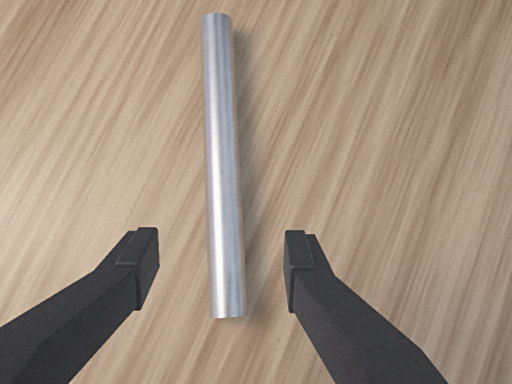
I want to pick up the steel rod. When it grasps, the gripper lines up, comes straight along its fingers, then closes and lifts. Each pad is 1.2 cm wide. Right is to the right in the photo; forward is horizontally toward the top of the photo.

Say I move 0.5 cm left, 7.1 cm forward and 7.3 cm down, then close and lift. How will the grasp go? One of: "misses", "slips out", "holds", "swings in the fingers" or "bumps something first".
slips out
